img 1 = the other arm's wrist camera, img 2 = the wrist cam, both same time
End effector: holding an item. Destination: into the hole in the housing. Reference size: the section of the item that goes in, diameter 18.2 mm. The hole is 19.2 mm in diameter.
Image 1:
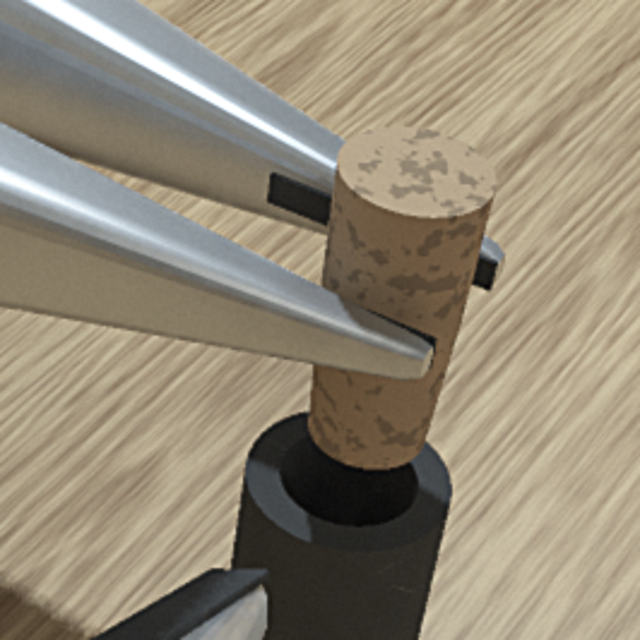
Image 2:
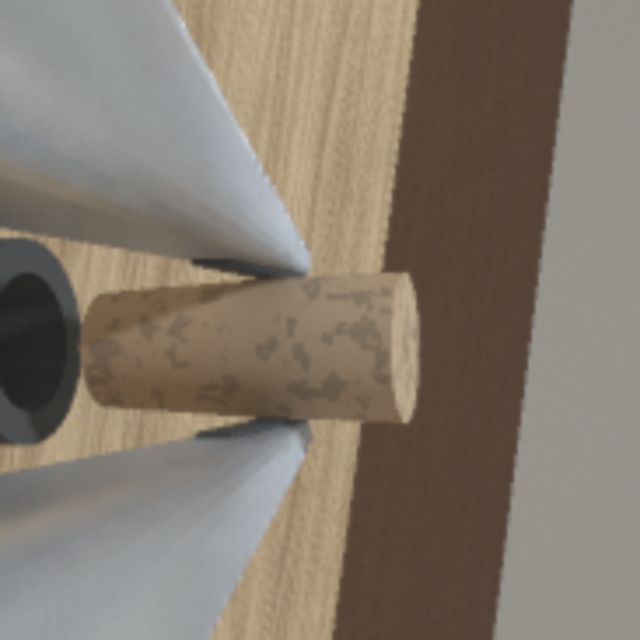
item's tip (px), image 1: (367, 428)
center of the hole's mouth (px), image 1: (349, 477)
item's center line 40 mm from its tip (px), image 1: (415, 180)
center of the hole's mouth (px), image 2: (31, 342)
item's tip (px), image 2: (108, 350)
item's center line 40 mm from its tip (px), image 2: (395, 347)
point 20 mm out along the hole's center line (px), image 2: (167, 341)
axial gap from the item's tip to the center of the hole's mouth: 10.6 mm
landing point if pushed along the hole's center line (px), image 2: (37, 350)
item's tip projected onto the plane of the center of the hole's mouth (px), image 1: (356, 486)

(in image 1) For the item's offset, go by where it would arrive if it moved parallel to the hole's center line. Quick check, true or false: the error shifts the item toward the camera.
True

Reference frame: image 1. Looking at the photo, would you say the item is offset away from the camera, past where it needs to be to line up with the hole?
No
